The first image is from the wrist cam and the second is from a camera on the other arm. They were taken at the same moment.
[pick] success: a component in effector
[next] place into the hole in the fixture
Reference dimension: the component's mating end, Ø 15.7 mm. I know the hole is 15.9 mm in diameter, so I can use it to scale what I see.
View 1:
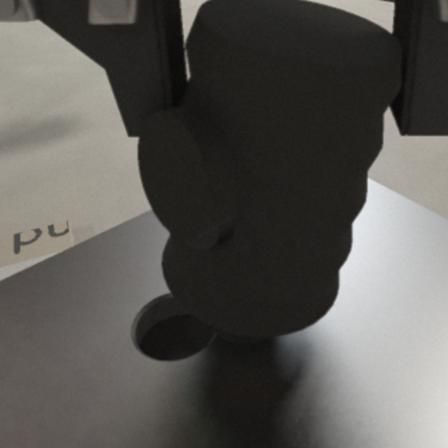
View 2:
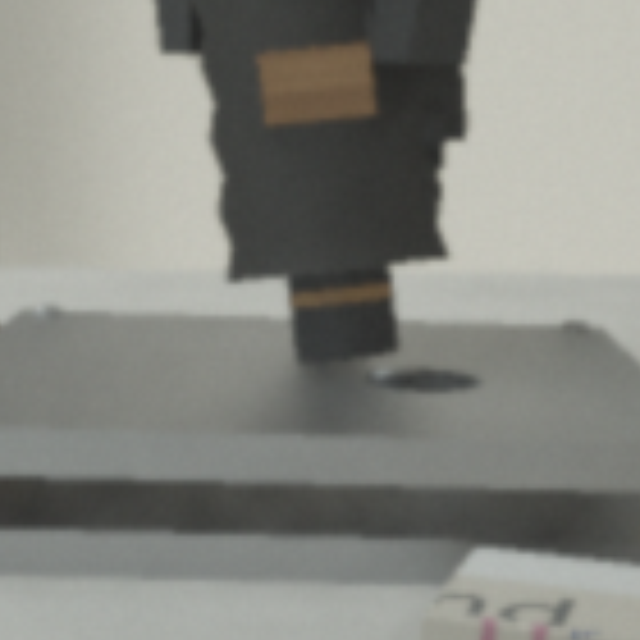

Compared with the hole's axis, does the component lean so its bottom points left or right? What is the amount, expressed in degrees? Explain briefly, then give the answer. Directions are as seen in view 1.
Bottom at (242, 312)
50 mm back along its center line: (288, 84)
If it were straight, that would be at (229, 80)
The difference has a component of 57.6 px right
At about 6.26 px/mm, that's 57.6 / 6.26 = 9.2 mm
Its rear end leans asin(9.2 / 50) = 11° that way, so its bottom points left
=> 11° left

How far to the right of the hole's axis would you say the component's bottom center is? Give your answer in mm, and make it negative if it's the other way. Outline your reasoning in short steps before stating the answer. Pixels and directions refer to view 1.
Bottom at (242, 312), hole at (175, 323)
Gap along the axis ≈ 1.5 mm
Pushed straight in, it lands at (242, 317)
Its miss has a component of 67.2 px right
Scale that way ≈ 5.12 px/mm
Offset = 67.2 / 5.12 = 13.1 mm
=> 13.1
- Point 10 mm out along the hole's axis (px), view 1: (171, 285)
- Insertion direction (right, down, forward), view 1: [0.01, 0.90, 0.44]
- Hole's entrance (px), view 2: (422, 379)
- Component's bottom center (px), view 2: (348, 357)
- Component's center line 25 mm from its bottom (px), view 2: (329, 188)
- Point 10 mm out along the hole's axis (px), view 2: (424, 311)
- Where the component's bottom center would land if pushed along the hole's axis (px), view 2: (347, 367)
